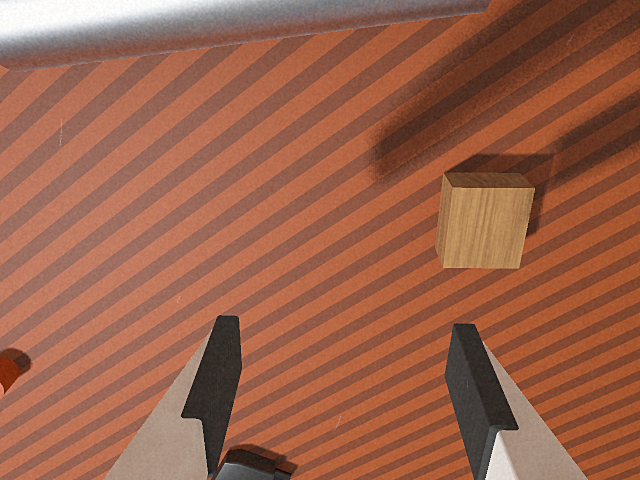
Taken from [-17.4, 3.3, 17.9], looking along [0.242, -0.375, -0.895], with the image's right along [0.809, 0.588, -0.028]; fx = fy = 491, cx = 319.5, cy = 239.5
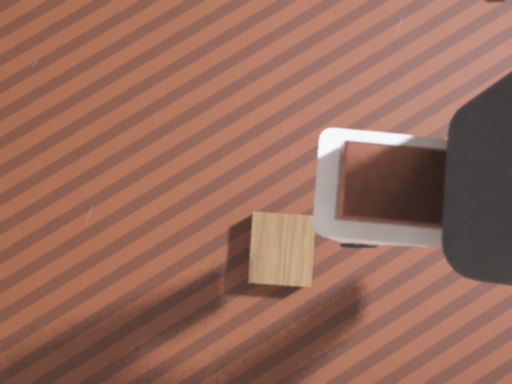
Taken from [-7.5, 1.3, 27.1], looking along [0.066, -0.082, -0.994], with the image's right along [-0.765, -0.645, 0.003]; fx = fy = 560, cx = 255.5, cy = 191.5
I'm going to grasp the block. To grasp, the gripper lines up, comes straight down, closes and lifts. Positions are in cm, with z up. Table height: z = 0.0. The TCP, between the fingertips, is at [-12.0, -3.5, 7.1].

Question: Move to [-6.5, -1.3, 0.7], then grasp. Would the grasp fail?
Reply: Yes.

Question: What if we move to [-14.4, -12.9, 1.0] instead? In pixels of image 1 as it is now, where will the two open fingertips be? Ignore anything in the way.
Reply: [108, 365] and [236, 369]

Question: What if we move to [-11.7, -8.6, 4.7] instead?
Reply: [184, 395] and [342, 401]

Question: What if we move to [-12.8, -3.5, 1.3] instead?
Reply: [250, 236] and [401, 241]

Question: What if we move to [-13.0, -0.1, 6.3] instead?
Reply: [283, 221] and [503, 228]

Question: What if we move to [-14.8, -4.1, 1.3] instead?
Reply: [197, 219] and [350, 223]

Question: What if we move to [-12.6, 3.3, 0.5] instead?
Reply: [364, 87] and [532, 91]
